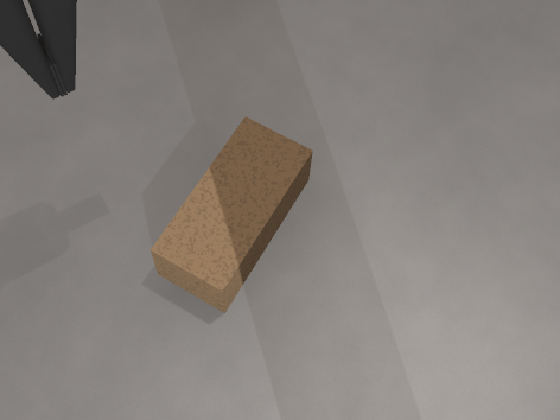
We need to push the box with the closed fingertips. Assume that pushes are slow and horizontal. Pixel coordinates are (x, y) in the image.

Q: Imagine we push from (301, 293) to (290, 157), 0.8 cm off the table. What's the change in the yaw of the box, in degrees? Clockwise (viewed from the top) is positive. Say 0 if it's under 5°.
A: -22
